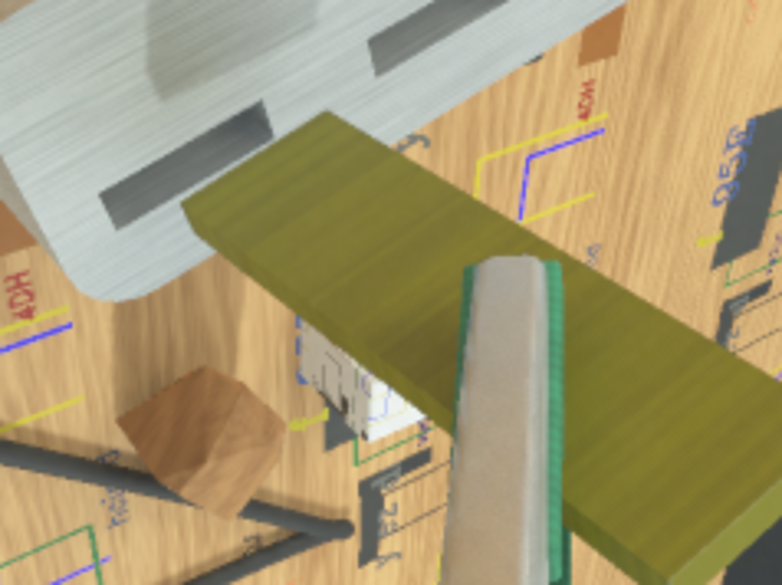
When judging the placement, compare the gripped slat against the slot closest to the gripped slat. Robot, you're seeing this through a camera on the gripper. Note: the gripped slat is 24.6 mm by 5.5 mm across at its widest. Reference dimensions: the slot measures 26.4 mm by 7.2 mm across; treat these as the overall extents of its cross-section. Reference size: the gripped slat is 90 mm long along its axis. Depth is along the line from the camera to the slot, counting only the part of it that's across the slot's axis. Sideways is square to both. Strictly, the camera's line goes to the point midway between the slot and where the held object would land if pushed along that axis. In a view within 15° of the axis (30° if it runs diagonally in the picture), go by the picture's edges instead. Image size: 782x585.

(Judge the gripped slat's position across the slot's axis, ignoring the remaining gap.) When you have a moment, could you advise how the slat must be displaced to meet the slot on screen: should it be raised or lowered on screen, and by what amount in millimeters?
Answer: Lowered, 6 mm

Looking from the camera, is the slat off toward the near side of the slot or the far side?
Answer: Far side

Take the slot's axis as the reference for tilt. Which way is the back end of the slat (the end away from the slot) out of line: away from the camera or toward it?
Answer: Toward it

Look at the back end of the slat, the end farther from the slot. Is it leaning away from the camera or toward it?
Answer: Toward it

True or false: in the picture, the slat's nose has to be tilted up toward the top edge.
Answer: True

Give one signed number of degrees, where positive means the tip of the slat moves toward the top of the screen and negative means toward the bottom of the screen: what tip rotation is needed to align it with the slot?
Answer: 5

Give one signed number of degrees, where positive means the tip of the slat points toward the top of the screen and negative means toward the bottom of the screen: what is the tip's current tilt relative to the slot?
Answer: -5
